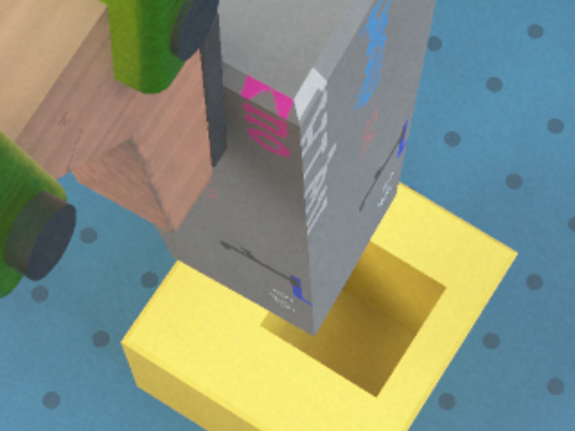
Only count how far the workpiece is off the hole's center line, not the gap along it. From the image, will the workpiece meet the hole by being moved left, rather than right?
No

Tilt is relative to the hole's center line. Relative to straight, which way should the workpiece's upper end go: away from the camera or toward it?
Its upper end should go away from the camera.

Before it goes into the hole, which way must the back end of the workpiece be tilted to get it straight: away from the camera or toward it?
The back end must be tilted 7° away from the camera.

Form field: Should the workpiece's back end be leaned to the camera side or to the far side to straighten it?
The back end should be leaned 7° to the far side.

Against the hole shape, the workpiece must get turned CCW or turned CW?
CW

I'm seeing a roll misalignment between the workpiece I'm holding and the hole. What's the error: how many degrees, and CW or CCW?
2° CCW

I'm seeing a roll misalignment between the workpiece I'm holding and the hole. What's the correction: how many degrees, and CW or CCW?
2° CW

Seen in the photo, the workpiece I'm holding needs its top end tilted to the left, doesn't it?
No

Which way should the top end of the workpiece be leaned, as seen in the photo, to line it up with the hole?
Right
